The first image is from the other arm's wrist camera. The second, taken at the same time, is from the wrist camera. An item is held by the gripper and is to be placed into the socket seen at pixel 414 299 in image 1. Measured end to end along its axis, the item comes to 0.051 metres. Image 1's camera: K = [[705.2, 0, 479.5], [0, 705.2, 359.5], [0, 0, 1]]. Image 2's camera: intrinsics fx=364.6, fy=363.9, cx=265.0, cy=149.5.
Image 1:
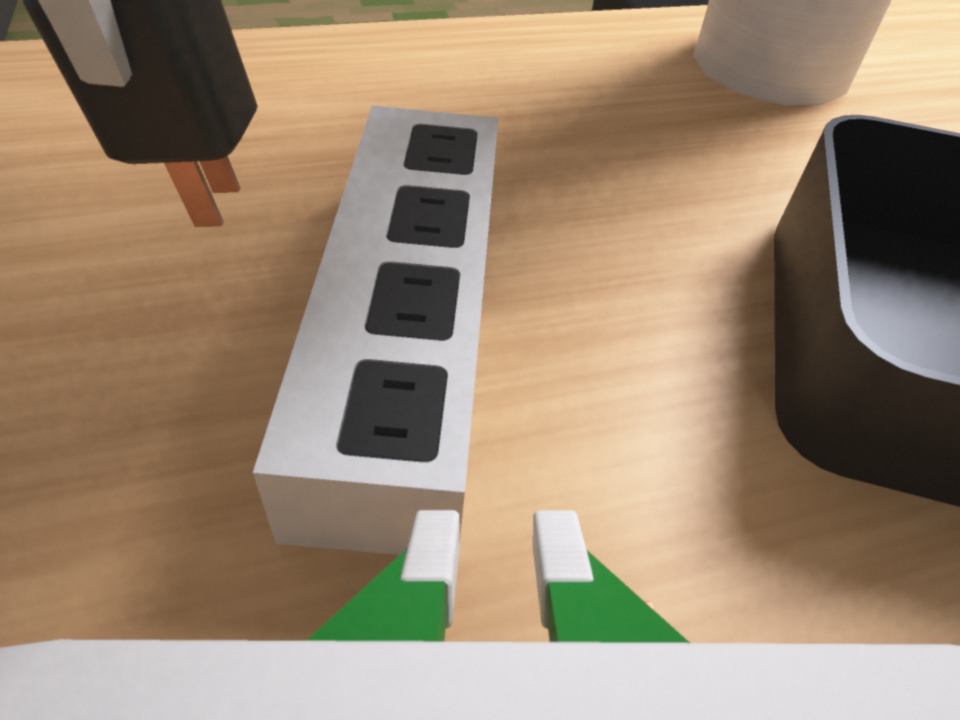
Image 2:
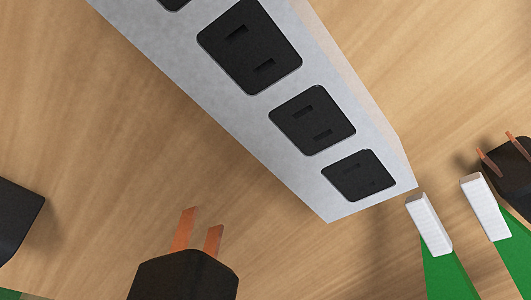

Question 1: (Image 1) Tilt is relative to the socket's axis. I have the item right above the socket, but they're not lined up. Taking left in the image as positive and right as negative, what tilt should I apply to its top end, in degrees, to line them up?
-9°

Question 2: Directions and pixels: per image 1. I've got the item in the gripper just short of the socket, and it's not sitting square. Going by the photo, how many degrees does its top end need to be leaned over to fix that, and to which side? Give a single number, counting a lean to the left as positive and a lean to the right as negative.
-9°

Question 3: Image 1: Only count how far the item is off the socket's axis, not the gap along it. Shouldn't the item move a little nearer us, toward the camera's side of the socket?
Yes

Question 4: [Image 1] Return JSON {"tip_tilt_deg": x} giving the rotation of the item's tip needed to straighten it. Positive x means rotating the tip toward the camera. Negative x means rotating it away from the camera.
{"tip_tilt_deg": -3}

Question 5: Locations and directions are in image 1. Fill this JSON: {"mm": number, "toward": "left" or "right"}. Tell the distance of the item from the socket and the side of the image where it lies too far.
{"mm": 42.0, "toward": "left"}

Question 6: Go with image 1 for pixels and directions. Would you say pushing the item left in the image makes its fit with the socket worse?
Yes

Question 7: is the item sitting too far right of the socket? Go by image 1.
no
